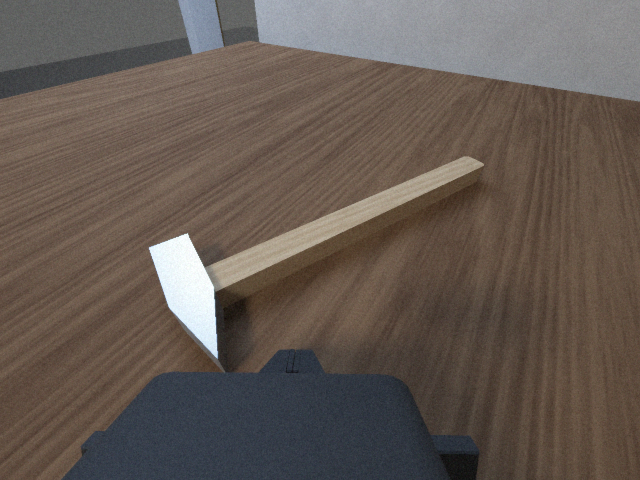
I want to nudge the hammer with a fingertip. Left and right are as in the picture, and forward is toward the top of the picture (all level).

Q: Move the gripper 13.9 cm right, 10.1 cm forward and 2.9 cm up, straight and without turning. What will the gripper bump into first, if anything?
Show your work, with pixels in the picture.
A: Path of the gripper's tip: (295, 359) to (522, 181)
Height above the table: 1.1 cm to 4.0 cm
Nothing is in the way.
Answer: Nothing

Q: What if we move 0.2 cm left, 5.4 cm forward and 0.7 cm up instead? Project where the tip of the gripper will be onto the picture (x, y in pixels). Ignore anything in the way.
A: (296, 258)

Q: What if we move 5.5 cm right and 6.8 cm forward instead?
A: (390, 250)

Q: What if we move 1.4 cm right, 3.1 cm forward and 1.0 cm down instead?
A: (326, 311)

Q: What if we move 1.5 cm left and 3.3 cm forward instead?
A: (272, 297)
